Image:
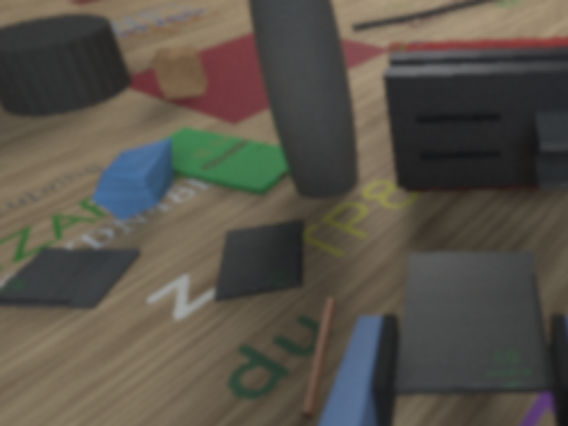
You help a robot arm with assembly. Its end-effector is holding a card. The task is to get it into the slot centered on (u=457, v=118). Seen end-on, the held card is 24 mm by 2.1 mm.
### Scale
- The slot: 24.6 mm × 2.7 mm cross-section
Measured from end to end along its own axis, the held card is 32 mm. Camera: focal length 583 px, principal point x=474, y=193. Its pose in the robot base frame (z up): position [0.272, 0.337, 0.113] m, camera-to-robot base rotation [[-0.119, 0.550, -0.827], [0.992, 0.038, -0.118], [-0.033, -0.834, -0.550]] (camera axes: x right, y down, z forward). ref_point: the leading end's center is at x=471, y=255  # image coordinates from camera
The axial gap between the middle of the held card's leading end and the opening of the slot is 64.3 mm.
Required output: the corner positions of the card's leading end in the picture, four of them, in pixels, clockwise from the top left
x=409, y=252, x=532, y=250, x=531, y=258, x=410, y=260

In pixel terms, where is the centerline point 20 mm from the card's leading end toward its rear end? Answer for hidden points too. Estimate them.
x=473, y=331

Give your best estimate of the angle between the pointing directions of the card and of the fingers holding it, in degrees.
1

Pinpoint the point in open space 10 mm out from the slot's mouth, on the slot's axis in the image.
x=456, y=134

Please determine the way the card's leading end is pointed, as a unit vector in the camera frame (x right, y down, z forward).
[-0.02, -0.55, 0.84]

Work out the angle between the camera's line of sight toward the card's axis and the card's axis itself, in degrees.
39

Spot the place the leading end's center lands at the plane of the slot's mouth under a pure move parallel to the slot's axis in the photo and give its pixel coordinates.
x=472, y=113

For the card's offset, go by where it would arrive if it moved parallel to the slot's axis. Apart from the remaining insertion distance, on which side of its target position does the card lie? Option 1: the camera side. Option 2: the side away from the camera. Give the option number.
1

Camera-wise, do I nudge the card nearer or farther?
farther

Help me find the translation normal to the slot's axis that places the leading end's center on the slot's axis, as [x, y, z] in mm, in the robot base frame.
[0.5, -4.2, -1.6]

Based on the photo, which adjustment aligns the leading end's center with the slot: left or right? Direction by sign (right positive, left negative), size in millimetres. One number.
-4.1

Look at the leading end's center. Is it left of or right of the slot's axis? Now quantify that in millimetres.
4.1 mm right

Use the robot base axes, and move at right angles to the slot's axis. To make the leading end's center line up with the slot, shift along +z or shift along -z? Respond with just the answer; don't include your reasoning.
-z

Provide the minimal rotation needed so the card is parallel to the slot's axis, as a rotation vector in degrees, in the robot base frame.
[0, 0, -1]

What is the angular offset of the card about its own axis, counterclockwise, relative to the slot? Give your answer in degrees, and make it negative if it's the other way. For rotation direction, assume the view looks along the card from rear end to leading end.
-2

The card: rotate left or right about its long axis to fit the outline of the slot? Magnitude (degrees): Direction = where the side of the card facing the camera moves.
2 deg left
